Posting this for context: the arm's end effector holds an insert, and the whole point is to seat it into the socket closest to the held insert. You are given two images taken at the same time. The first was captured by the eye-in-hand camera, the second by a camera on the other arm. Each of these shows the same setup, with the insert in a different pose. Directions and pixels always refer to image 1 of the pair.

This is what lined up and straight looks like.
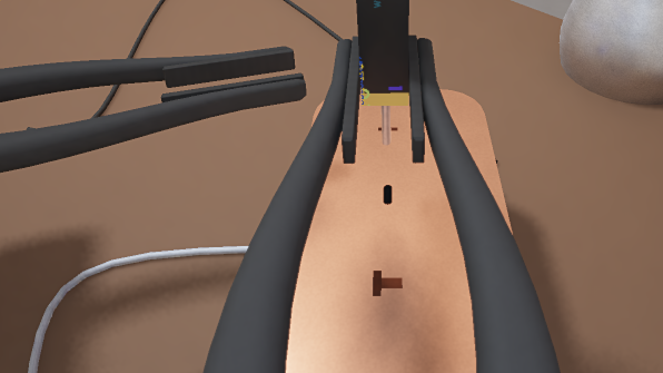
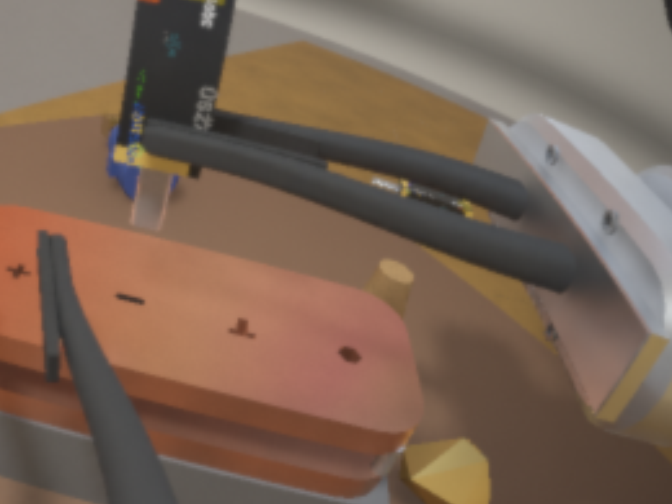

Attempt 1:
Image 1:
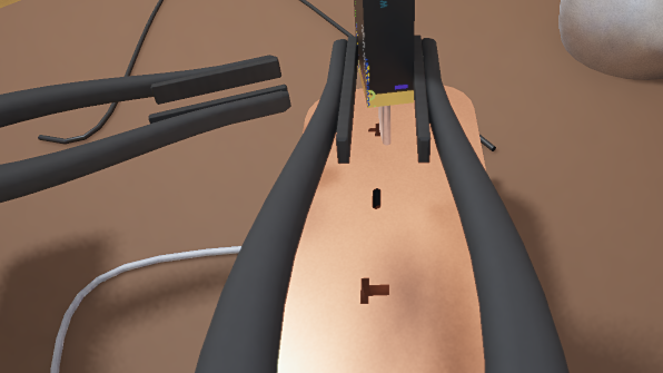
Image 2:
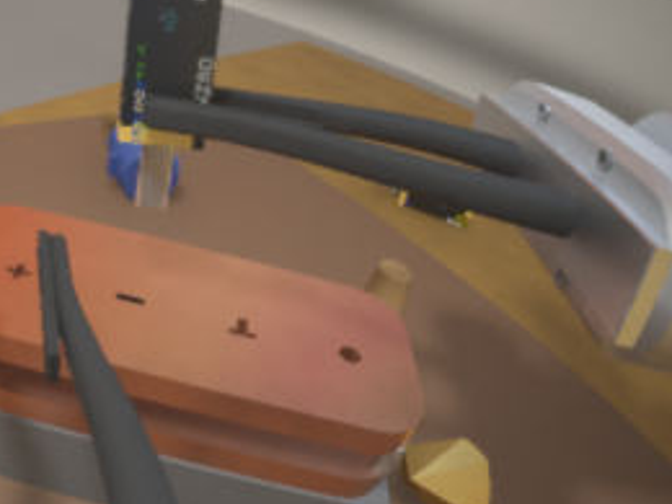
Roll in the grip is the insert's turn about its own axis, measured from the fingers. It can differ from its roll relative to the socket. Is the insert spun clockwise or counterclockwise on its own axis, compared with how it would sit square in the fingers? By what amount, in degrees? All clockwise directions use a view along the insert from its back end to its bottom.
10° counterclockwise

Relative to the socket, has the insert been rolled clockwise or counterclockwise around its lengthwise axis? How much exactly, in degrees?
10° counterclockwise

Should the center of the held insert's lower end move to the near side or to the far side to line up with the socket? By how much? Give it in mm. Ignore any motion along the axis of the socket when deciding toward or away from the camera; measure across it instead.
0.5 mm to the far side

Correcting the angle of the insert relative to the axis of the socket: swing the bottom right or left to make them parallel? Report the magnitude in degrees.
4° right
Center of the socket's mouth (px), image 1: (376,198)

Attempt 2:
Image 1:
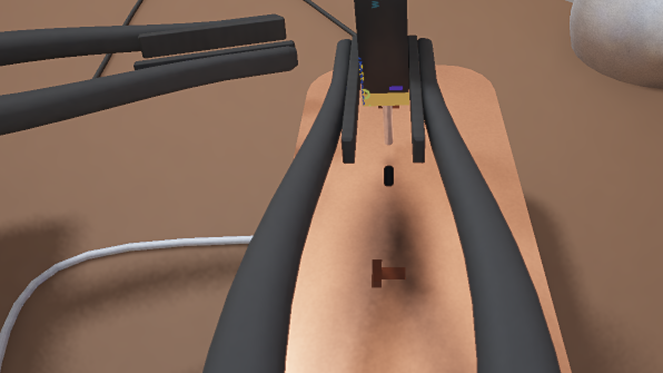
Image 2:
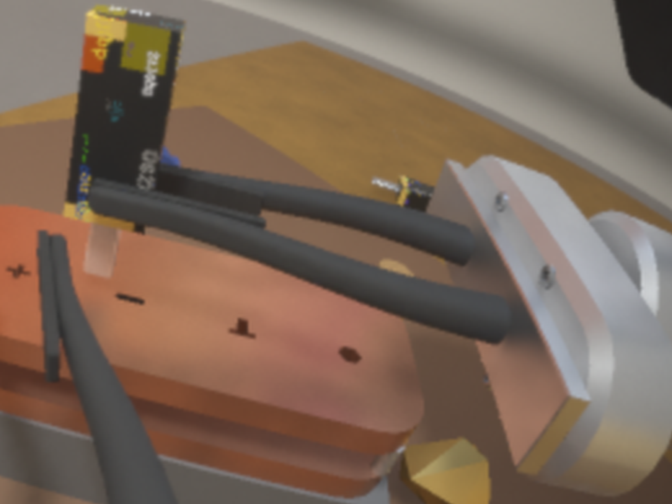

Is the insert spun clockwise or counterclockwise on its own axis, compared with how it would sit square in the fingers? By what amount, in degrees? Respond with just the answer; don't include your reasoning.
0°

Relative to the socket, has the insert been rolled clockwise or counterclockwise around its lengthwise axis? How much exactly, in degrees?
0°

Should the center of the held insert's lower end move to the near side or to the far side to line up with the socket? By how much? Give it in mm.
9.1 mm to the near side

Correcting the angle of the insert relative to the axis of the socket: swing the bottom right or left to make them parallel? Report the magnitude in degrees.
1° left
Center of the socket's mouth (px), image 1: (388,175)

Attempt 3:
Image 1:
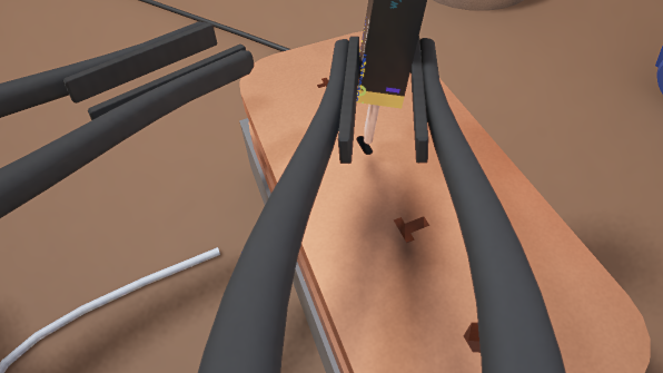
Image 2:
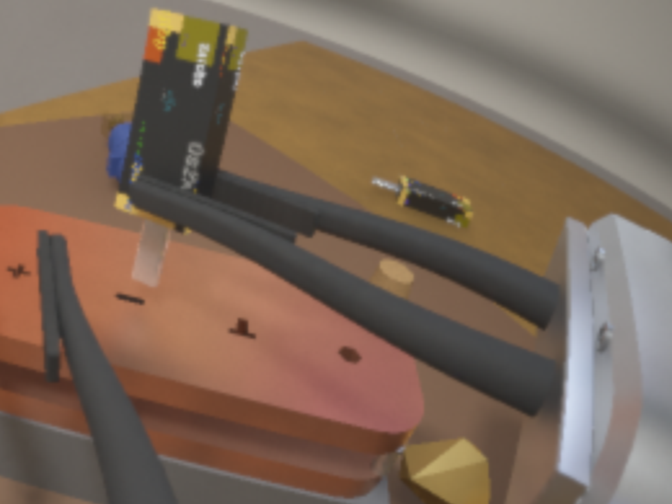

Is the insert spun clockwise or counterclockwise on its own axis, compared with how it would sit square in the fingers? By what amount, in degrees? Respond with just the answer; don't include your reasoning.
0°

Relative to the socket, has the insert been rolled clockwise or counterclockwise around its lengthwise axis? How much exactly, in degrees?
25° clockwise

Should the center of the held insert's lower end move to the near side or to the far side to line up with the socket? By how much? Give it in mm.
2.2 mm to the far side

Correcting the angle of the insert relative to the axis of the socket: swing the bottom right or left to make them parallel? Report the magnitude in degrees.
11° right
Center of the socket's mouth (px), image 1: (364,145)

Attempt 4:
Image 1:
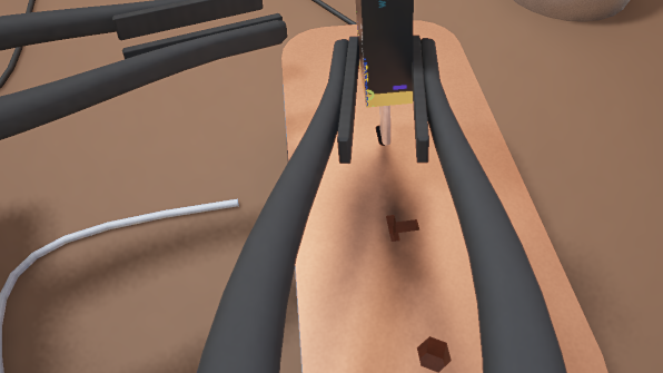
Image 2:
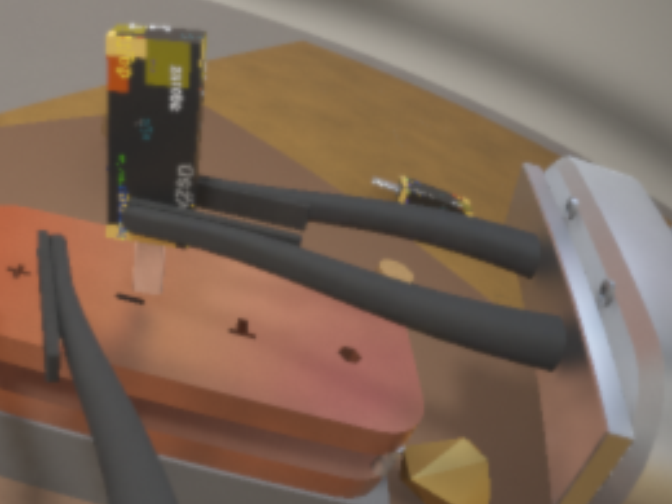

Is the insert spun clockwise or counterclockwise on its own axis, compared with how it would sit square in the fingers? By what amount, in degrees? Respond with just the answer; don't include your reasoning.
8° counterclockwise

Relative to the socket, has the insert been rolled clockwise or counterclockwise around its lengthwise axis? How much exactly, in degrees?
3° clockwise

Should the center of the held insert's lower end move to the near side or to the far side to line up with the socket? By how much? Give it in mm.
3.6 mm to the far side

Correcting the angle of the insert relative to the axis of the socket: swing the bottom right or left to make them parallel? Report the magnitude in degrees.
3° left
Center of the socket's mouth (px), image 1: (381,135)
